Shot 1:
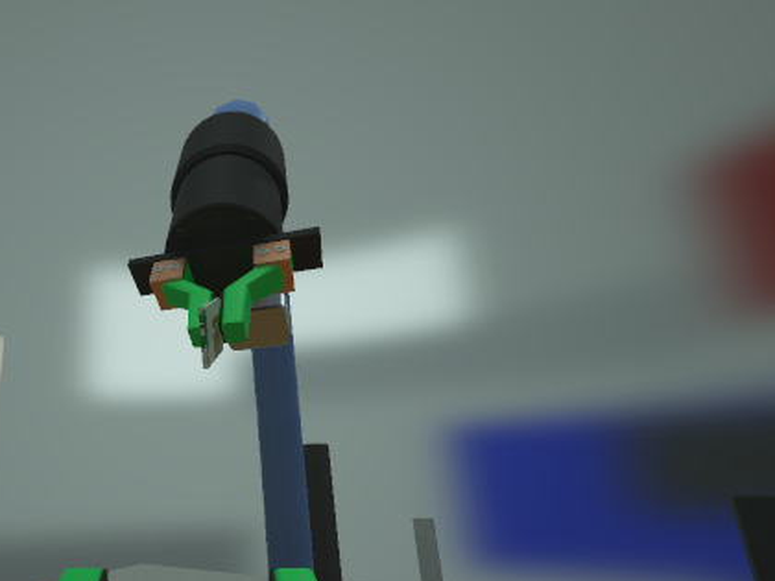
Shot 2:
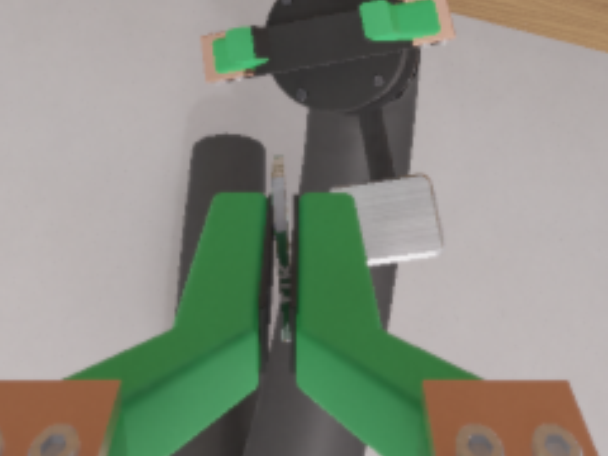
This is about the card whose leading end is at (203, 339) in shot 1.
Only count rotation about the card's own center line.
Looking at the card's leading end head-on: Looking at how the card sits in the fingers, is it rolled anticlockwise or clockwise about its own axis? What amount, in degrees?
clockwise, 5°
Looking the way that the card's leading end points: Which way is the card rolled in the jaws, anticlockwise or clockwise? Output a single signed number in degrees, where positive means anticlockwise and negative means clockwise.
5
